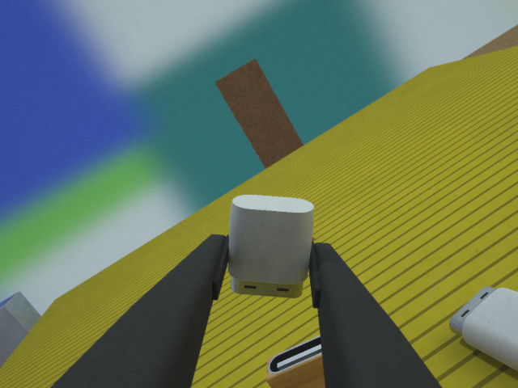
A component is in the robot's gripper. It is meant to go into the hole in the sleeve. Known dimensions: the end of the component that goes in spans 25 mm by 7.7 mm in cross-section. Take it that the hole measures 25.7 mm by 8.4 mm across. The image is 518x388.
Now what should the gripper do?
Tilt the component's back end 31° left and 15° away from the camera, pivoting on its bottom. Move the component 2.9 mm left and 5.8 mm away from the camera. Then guide it straight in.
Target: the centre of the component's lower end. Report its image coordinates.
[266, 289]
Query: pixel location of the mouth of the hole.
[298, 354]
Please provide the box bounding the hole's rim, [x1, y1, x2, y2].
[270, 336, 328, 372]
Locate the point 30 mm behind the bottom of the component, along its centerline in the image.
[272, 210]
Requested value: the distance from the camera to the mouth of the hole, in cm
15.8 cm
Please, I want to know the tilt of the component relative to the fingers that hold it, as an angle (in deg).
90°
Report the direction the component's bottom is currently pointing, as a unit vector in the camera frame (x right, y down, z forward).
[-0.07, 0.94, 0.34]
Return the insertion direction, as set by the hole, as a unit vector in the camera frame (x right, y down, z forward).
[0.50, 0.83, 0.25]
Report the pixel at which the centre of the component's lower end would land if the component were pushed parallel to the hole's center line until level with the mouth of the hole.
[310, 357]
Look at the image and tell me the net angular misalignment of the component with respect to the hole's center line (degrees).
34°
